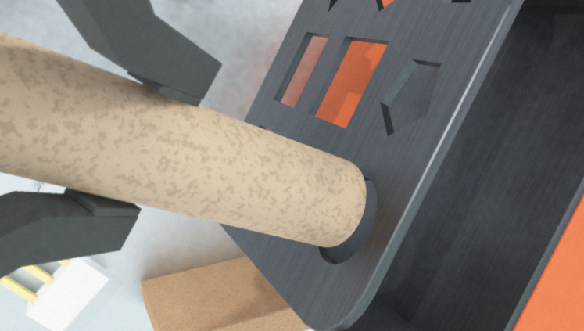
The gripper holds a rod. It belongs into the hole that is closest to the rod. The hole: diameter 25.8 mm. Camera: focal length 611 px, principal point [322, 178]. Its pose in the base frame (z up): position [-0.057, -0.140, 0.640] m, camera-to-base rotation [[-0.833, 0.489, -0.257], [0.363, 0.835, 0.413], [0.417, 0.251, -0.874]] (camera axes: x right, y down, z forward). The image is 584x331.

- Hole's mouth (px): [345, 219]
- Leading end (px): [332, 202]
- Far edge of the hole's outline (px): [324, 209]
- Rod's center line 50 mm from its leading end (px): [177, 156]
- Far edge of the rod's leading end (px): [306, 192]
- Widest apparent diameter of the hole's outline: 93 px
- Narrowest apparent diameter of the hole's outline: 50 px
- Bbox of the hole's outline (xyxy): [317, 176, 376, 264]
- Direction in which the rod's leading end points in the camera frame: [0.72, 0.24, 0.66]
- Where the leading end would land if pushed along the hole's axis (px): [341, 206]
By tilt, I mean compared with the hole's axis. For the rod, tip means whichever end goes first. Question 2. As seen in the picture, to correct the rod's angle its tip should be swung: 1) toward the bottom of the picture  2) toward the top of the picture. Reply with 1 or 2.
1
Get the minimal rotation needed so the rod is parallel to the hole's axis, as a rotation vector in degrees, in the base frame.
[10, 7, -4]
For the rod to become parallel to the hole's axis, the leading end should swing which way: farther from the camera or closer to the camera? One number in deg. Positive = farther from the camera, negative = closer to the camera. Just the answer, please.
-12
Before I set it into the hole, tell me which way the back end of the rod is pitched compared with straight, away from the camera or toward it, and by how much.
Toward the camera by 12°
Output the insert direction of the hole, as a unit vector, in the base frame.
[-0.60, 0.80, 0.00]
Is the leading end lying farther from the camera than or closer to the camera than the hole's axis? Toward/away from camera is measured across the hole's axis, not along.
Farther
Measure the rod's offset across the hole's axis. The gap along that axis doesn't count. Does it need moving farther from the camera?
No.
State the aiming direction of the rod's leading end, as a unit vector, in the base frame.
[-0.65, 0.73, -0.21]
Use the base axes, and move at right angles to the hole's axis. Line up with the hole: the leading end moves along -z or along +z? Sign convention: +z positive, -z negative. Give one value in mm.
5.3
